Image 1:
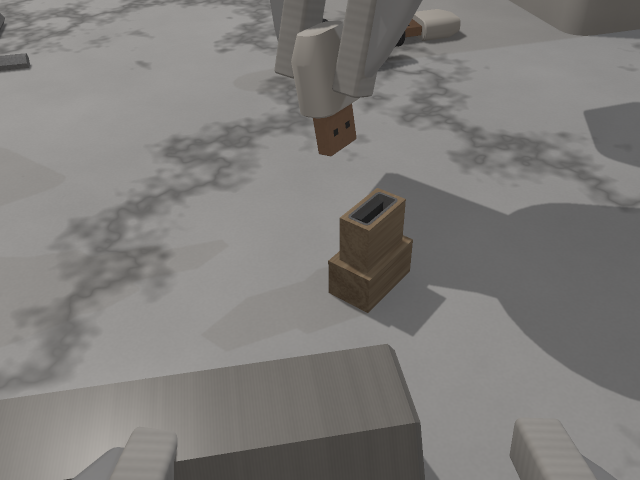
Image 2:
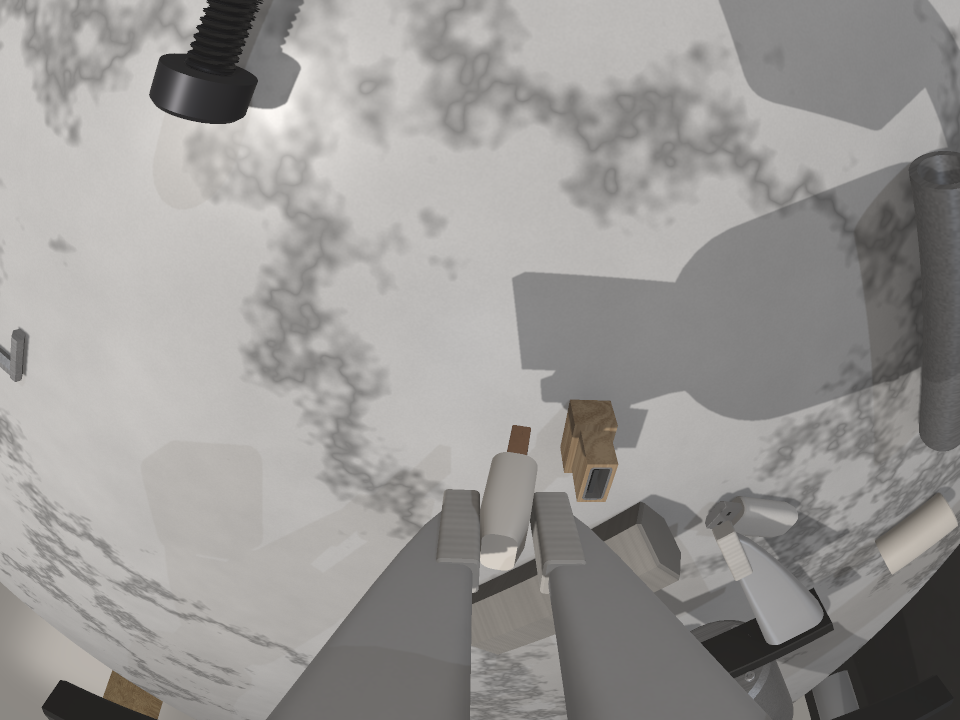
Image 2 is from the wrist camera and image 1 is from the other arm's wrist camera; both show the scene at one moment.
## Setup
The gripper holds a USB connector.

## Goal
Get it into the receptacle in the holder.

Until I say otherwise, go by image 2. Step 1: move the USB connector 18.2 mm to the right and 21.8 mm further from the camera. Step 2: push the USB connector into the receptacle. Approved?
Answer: No. Swing the USB connector's tail end 10° to the right and 2° further from the camera, pivoting on its tip. Then make that move, and push it straight in.

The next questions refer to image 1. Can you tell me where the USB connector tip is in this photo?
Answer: (338, 146)

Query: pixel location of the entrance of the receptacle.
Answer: (373, 208)

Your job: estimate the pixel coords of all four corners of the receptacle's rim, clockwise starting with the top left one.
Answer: (350, 216), (379, 193), (395, 199), (367, 224)

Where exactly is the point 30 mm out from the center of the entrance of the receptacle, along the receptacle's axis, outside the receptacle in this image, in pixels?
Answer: (378, 92)

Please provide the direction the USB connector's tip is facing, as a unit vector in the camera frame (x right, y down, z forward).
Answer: [0.16, 0.83, 0.53]

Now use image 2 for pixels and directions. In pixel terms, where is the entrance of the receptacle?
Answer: (597, 484)

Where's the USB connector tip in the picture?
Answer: (519, 443)

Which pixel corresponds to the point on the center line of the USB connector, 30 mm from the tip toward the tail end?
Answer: (499, 545)

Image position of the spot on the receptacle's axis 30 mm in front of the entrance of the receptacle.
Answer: (614, 578)

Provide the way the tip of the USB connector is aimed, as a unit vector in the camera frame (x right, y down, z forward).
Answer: [0.19, -0.56, 0.80]

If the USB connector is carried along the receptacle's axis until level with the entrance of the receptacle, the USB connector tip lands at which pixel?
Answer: (519, 439)

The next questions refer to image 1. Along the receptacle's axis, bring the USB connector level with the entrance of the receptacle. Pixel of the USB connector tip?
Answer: (338, 151)
